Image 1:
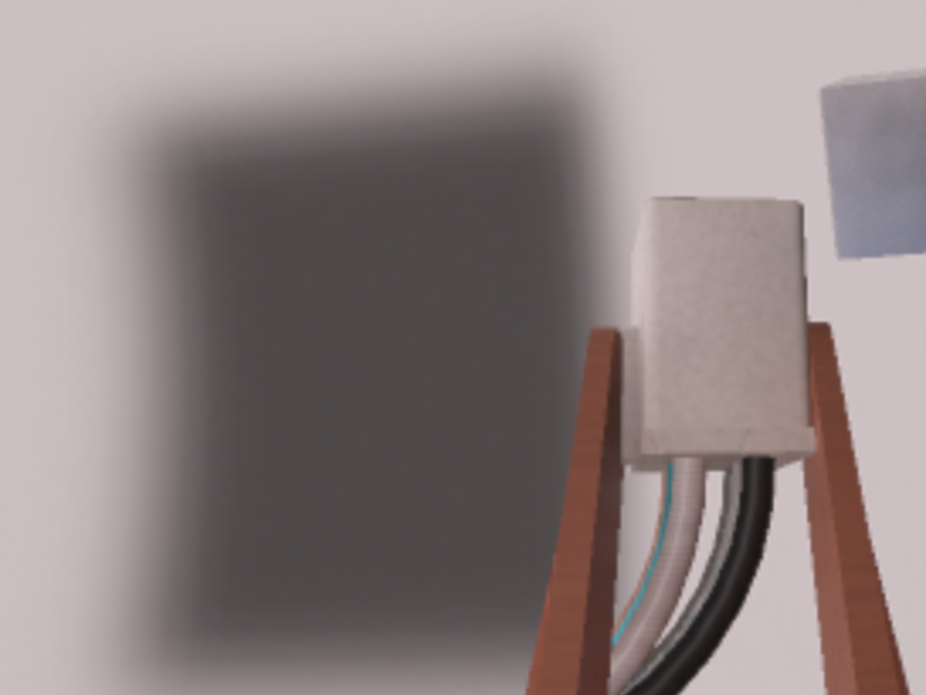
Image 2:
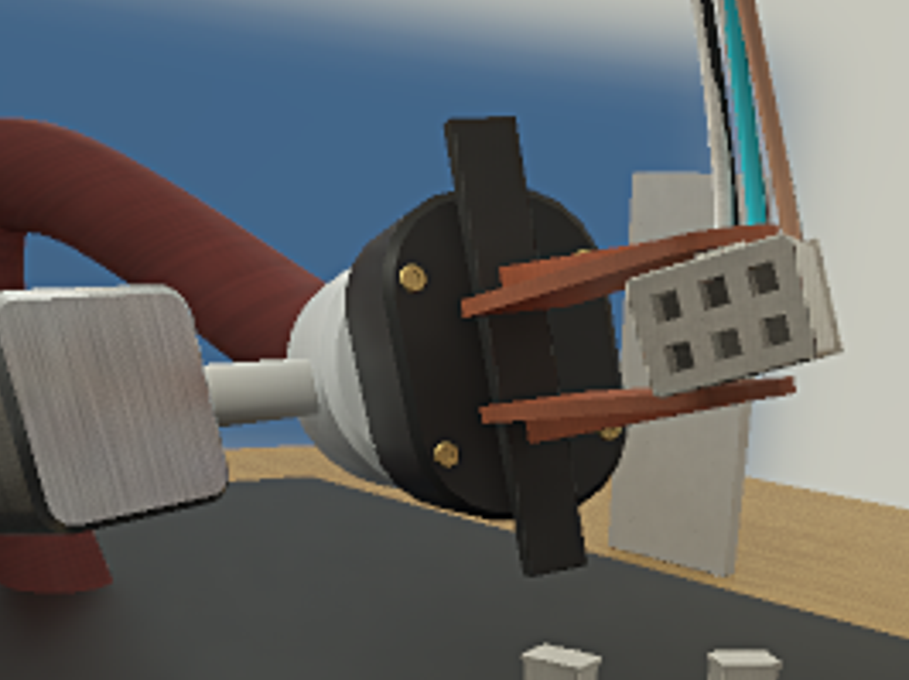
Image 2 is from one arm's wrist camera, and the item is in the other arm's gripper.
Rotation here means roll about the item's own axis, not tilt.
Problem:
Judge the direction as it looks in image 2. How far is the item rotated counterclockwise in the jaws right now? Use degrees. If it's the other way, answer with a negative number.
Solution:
7.2
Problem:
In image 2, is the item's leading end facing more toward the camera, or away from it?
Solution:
Toward
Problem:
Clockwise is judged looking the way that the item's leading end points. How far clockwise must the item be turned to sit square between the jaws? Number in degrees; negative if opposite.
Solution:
-7.2
